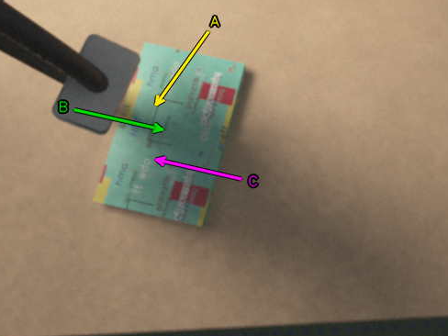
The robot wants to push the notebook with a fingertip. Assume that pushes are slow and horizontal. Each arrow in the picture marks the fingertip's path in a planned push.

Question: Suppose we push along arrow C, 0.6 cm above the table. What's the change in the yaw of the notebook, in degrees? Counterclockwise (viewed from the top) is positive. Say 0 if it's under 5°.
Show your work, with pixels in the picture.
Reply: The push goes from [240, 178] to [156, 159].
In the picture, it goes mostly left.
The center of mass is at [173, 131].
The push's line passes below the center of mass.
Pushing left, below the center of mass, turns it clockwise.
Answer: -28
